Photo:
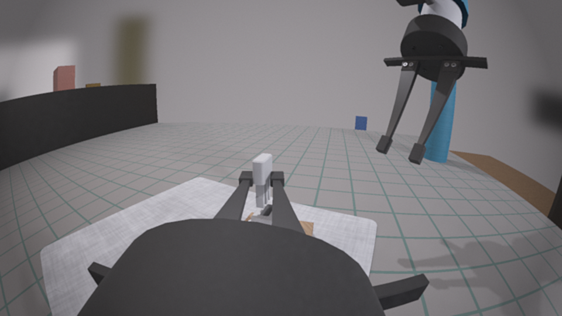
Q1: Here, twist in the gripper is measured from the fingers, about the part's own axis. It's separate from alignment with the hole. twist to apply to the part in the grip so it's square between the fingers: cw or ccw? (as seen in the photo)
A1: ccw
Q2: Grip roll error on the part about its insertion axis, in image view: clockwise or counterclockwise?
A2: clockwise
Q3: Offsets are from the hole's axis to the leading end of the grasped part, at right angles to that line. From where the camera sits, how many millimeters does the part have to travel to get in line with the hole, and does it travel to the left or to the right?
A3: 3.7 mm, to the right
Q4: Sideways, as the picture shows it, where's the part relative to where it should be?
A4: Too far left
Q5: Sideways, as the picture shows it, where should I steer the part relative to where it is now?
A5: Further right
